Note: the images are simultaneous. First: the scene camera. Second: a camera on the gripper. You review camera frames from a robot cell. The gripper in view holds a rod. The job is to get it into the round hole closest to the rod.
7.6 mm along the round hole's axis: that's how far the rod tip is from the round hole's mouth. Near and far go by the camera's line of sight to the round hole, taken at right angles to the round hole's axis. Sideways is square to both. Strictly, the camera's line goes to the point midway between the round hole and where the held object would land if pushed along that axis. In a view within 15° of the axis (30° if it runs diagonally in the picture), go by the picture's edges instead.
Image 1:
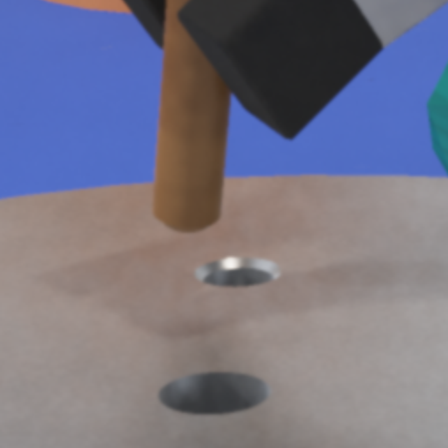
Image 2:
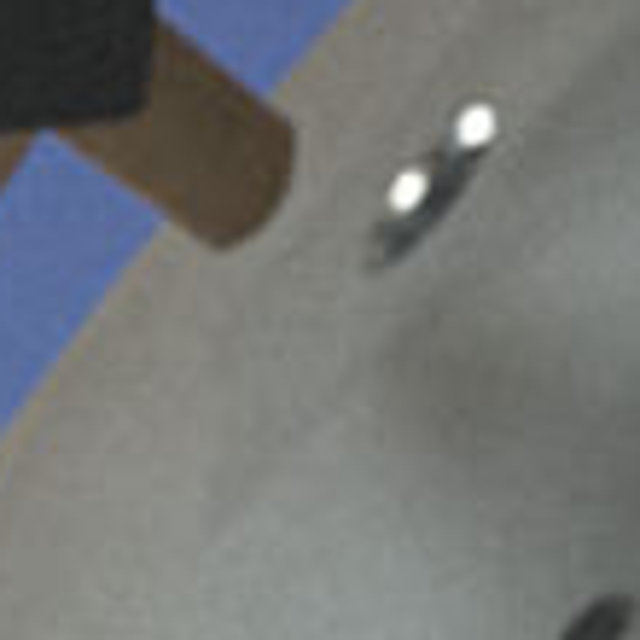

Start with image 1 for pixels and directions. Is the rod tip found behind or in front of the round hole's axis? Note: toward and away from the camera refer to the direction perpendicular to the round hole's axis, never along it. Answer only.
in front
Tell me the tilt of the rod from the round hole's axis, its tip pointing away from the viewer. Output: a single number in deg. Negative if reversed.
11
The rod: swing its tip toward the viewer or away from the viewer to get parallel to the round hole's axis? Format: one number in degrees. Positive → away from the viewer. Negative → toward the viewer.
-11
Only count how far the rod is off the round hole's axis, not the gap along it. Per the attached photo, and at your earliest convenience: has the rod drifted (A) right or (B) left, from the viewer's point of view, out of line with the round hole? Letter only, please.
B
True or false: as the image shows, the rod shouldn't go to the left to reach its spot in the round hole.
True
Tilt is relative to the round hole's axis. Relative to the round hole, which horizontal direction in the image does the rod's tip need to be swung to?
Right
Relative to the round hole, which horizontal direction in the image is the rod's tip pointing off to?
Left
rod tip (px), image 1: (185, 221)
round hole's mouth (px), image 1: (238, 272)
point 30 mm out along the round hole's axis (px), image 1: (227, 26)
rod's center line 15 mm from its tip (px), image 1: (194, 106)
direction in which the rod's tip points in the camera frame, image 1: [-0.13, 0.85, 0.50]
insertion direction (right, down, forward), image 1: [0.01, 0.94, 0.35]
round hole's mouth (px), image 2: (424, 195)
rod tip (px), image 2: (262, 197)
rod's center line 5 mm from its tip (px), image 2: (206, 153)
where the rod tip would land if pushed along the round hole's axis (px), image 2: (345, 275)
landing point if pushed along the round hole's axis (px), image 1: (188, 282)
